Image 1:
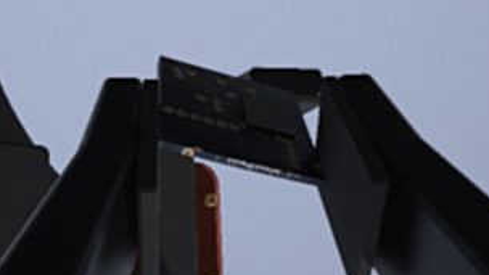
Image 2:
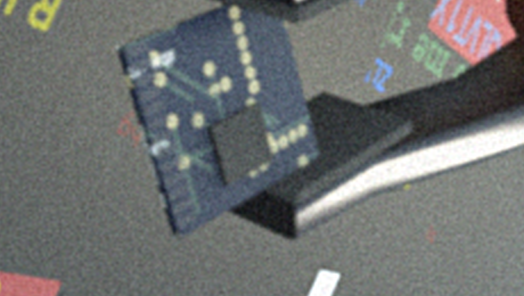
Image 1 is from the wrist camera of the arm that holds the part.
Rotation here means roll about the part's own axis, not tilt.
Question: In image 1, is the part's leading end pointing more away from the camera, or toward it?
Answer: Away
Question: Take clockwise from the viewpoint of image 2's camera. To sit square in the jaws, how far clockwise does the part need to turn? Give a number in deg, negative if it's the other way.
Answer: 18
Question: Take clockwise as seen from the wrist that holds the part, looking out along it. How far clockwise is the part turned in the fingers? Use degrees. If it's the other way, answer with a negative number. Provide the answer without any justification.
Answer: 18
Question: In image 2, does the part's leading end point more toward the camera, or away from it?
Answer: Toward
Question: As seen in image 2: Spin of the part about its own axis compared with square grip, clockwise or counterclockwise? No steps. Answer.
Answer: Counterclockwise
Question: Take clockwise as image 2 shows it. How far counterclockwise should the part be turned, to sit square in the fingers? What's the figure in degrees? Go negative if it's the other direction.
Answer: -18
